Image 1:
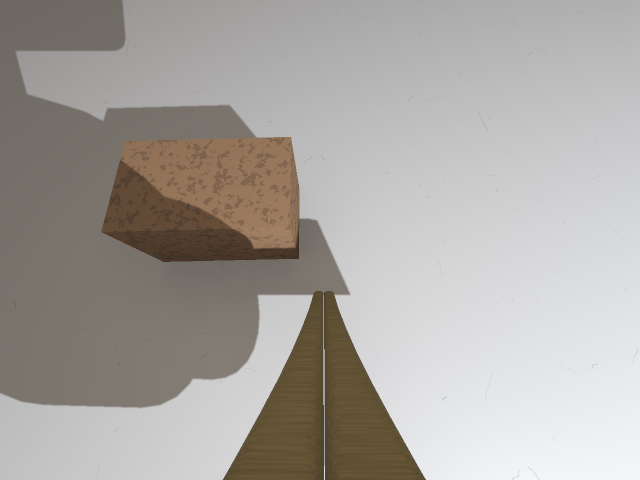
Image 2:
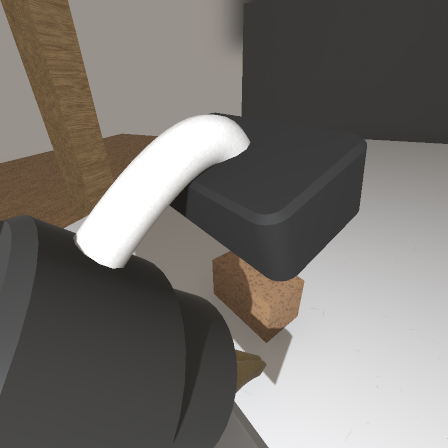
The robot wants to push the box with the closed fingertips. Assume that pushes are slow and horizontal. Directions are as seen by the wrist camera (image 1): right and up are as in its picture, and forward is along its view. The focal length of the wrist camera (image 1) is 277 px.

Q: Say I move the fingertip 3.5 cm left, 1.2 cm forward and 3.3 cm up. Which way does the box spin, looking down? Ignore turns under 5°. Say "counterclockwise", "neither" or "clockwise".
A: counterclockwise

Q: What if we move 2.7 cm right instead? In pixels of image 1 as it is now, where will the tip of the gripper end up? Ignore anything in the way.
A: (388, 299)
